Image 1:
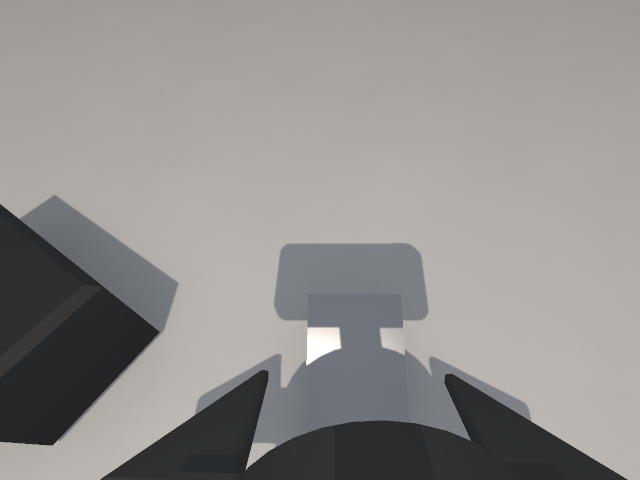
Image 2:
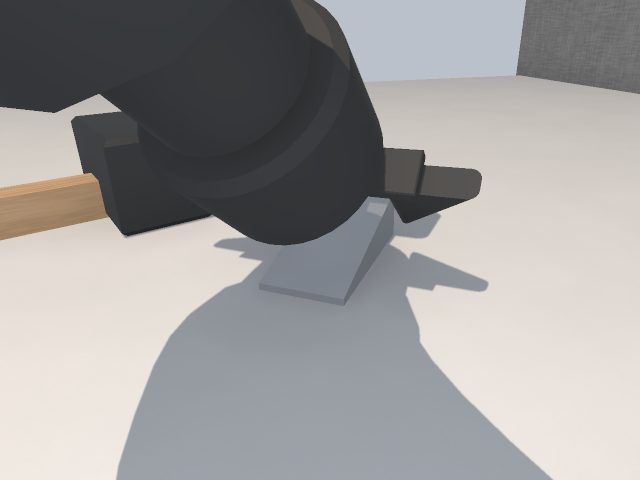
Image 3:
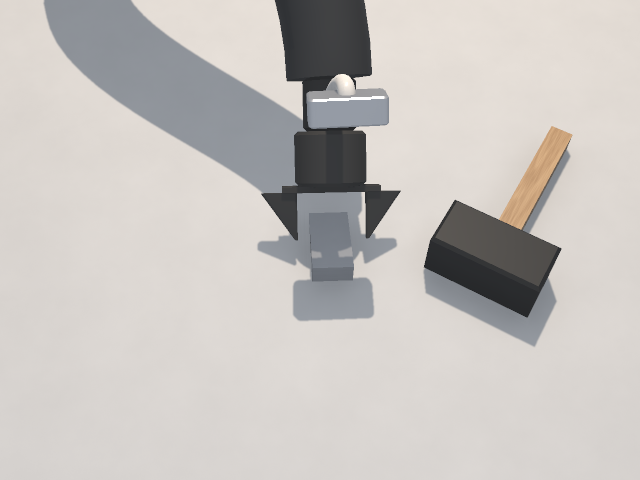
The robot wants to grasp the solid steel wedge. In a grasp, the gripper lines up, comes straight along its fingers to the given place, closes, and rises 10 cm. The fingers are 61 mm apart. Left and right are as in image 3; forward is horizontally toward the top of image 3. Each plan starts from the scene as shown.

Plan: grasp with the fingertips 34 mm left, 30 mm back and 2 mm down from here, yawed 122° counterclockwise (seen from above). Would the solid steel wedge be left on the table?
Yes.

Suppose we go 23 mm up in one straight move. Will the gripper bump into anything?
No

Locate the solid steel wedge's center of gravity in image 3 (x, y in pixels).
(331, 250)
